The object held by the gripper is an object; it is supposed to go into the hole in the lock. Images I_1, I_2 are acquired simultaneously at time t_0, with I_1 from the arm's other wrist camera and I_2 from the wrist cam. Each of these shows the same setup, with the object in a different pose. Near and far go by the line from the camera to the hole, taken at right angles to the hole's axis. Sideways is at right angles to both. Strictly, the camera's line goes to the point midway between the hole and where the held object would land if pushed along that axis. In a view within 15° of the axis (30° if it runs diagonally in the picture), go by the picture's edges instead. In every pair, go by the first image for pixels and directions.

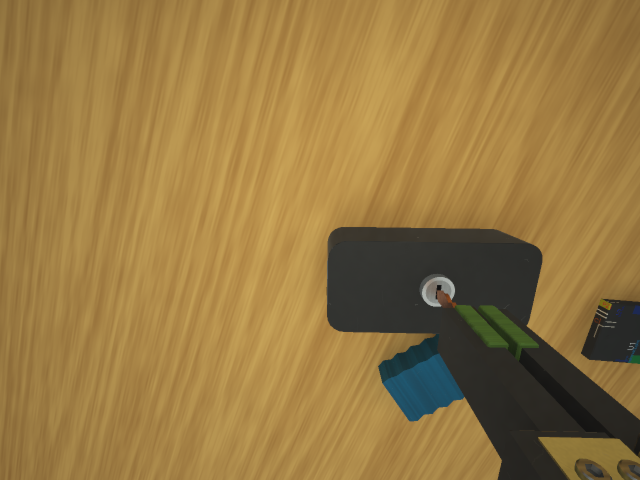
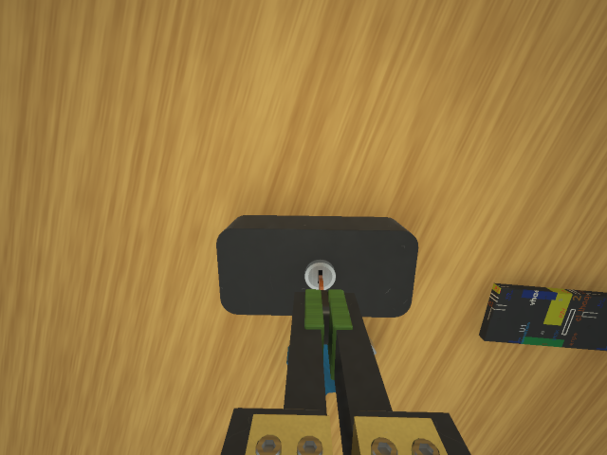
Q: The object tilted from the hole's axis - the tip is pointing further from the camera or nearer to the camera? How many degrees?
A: 0.0 deg
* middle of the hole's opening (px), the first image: [438, 292]

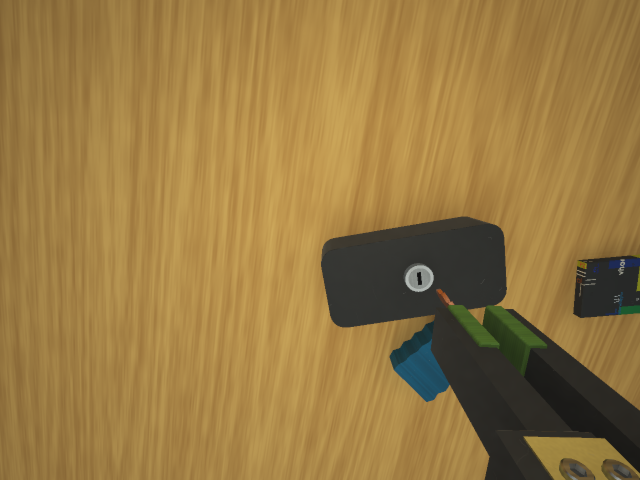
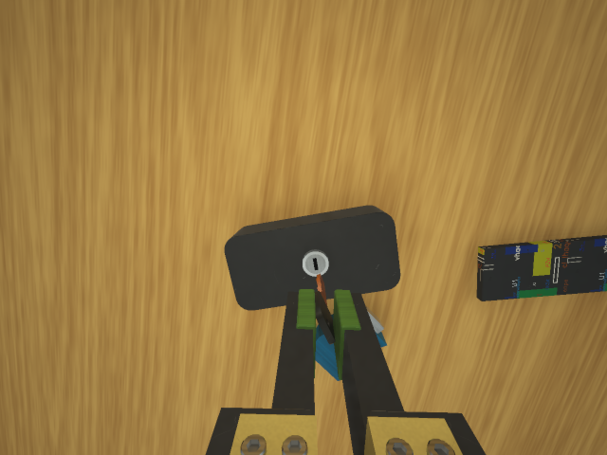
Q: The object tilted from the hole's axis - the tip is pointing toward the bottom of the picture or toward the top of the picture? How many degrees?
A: 4.3 deg up
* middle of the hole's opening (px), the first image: [419, 278]

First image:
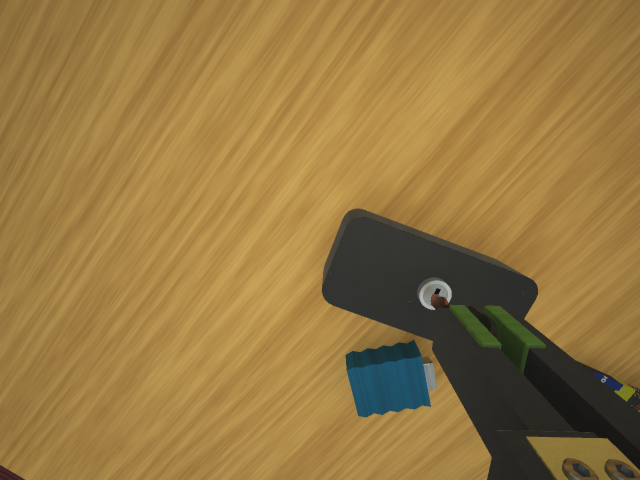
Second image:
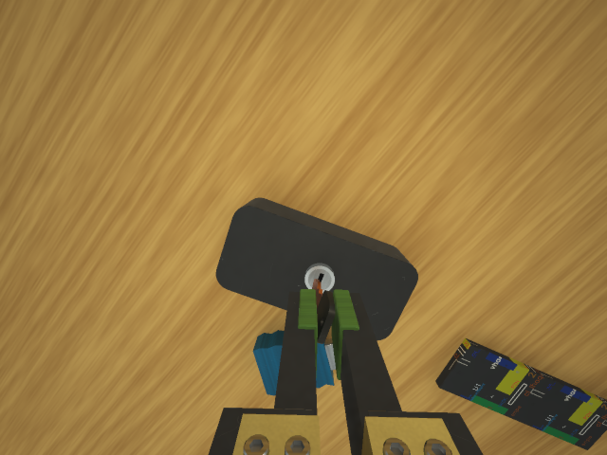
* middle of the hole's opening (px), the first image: [435, 295]
